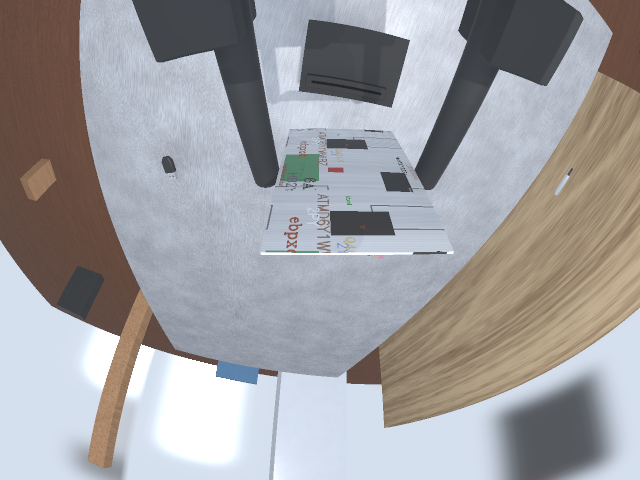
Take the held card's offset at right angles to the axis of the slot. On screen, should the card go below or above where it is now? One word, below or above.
above

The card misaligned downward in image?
Yes

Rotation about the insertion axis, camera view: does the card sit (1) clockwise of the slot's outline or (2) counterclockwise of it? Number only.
2

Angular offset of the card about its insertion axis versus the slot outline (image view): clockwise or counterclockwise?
counterclockwise

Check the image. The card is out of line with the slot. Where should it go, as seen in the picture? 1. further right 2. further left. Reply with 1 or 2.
1

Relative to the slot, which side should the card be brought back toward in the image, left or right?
Right

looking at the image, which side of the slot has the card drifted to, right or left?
left

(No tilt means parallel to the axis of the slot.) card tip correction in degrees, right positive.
2

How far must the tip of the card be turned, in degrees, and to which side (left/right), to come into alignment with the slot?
2 degrees, right

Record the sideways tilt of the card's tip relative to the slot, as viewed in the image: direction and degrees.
Left, 2°
